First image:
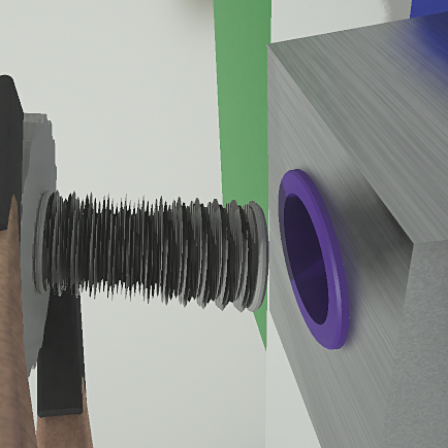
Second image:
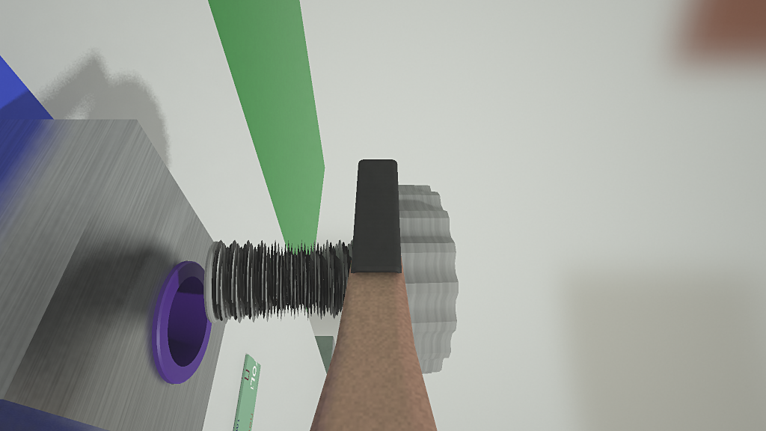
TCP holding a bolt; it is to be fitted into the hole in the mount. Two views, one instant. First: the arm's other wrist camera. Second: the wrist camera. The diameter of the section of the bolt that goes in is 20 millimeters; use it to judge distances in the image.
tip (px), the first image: [256, 256]
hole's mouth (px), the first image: [303, 257]
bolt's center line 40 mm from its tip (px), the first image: [34, 241]
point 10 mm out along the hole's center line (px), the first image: [239, 265]
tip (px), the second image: [211, 281]
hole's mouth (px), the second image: [189, 320]
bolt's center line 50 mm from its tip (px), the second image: [414, 276]
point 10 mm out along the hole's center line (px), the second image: [231, 320]
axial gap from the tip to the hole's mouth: 5.5 mm
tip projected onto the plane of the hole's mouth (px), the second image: [188, 281]
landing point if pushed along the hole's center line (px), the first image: [288, 252]
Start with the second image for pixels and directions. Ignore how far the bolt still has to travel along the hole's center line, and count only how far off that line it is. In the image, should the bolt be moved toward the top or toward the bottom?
Bottom
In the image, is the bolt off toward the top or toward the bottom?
Top
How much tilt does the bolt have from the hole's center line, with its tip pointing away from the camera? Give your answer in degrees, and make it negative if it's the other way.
-12
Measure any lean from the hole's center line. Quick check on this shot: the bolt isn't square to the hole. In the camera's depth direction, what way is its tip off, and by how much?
Toward the camera, 12°
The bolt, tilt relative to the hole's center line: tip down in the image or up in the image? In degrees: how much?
down, 2°
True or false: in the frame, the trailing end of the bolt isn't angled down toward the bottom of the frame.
True
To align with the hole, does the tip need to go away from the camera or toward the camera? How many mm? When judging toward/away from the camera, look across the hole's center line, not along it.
away, 2.4 mm
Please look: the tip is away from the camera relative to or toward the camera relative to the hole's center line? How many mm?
toward, 2.4 mm
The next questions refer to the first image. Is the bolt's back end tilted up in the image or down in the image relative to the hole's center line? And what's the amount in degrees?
up, 11°
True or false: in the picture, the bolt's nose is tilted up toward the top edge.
False
